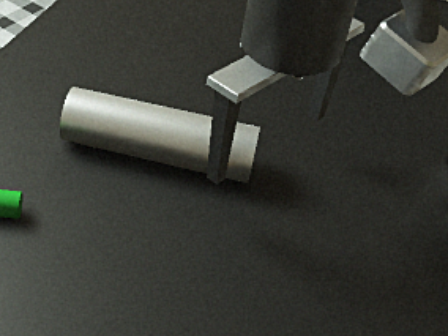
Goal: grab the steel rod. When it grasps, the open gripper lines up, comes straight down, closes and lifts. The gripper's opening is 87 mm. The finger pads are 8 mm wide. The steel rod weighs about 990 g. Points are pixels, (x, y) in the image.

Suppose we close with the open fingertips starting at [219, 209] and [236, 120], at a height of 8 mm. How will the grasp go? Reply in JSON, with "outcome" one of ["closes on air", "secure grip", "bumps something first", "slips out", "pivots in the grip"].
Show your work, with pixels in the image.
Way in: clear.
The fingers overlap it by 28 mm from their tips.
Width at the pads: 36 mm
Once gripped, the pads press on it head-on.
Weight: about 990 g
Center of mass: [158, 133], 47 mm horizontally from the middle of where it's gripped
That's more twist than the pads can resist.
Answer: {"outcome": "pivots in the grip"}
